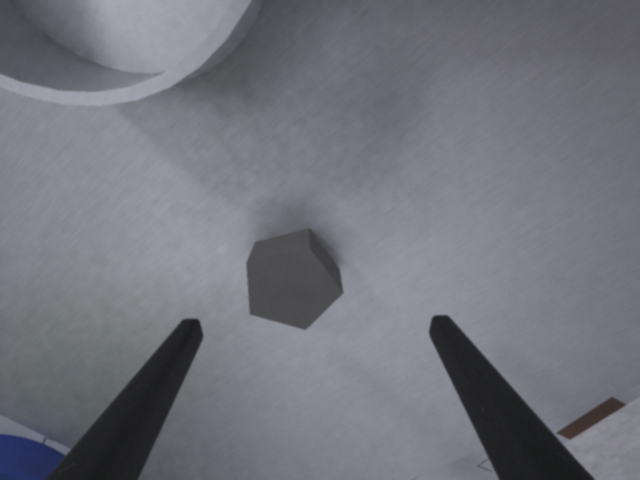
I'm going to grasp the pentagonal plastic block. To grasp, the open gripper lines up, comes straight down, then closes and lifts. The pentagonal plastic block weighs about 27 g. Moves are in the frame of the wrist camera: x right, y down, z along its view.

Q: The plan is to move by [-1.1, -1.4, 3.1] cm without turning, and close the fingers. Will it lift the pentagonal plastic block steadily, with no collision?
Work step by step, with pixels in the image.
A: Open fingertips: [203, 281] and [384, 279]
Their height above the table: 1.1 cm
Way in: clear.
The fingers overlap it by 1.0 cm from their tips.
Width at the pads: 4.4 cm
Once gripped, the pads press on it head-on.
Weight: about 27 g
Center of mass: [292, 278], 0.2 cm horizontally from the middle of where it's gripped
The pads can hold that.
Answer: Yes

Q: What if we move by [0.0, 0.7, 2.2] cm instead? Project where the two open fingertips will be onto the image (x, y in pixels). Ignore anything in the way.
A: [221, 328] and [412, 326]

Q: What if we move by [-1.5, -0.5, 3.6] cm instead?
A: [201, 297] and [374, 295]
